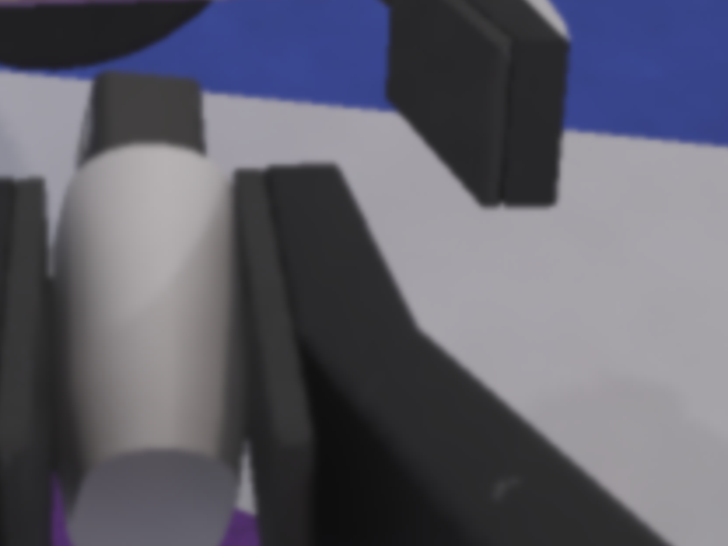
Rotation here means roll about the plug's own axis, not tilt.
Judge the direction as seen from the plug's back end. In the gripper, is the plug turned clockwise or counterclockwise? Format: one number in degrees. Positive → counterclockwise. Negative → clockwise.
-12
